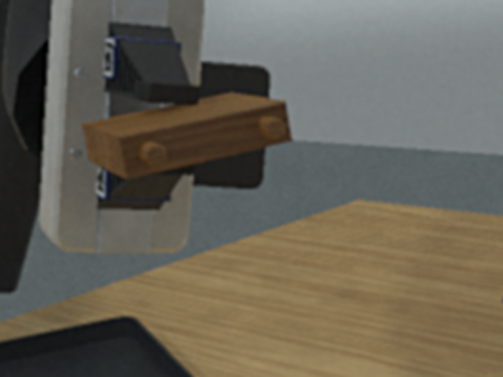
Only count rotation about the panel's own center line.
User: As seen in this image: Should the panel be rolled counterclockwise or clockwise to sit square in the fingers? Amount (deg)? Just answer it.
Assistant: 15° clockwise
